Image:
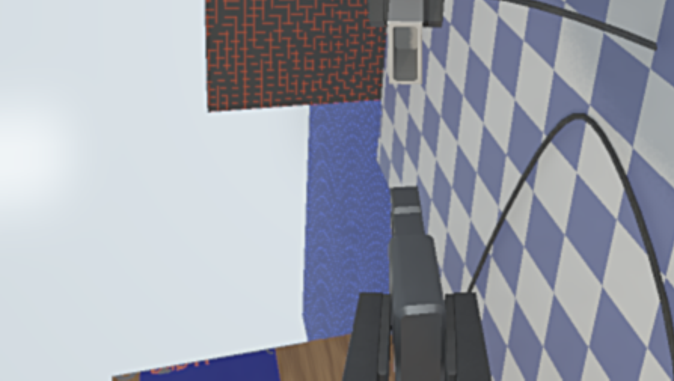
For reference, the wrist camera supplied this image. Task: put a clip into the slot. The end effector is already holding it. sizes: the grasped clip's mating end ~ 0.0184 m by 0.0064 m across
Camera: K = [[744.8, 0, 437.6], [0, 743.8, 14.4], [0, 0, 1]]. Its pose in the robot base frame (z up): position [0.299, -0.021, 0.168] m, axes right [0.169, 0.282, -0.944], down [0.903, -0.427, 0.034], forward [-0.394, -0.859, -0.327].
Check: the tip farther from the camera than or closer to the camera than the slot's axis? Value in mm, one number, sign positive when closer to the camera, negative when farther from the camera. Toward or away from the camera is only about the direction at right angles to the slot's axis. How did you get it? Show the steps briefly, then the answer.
Tip at [404, 215], slot at [405, 54]
Gap along the axis ≈ 59.1 mm
Pushed straight in, it lands at [408, 70]
Its miss has a component of 16.5 px farther from the camera
Scale that way ≈ 2.8 px/mm
Offset = 16.5 / 2.8 = 5.9 mm
So: -5.9

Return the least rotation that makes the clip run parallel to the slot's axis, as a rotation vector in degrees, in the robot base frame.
[4, -4, -5]

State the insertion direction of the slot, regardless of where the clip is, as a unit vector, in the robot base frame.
[-0.79, -0.54, -0.29]

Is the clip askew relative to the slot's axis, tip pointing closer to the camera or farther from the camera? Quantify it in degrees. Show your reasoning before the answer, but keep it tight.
Tip at [404, 215]
30 mm back along its center line: [416, 318]
If it were straight, that would be at [400, 327]
The difference has a component of 8.1 px closer to the camera
At about 3.37 px/mm, that's 8.1 / 3.37 = 2.4 mm
Its back end leans asin(2.4 / 30) = 5° that way, so its tip points farther from the camera
So: farther, 5°

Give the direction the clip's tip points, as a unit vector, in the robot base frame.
[-0.76, -0.62, -0.19]

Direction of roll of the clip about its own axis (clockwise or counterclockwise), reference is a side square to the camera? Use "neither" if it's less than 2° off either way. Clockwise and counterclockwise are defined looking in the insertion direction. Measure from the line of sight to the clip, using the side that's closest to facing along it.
clockwise
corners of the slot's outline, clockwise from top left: [392, 25], [418, 26], [417, 81], [393, 81]
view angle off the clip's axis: 41°
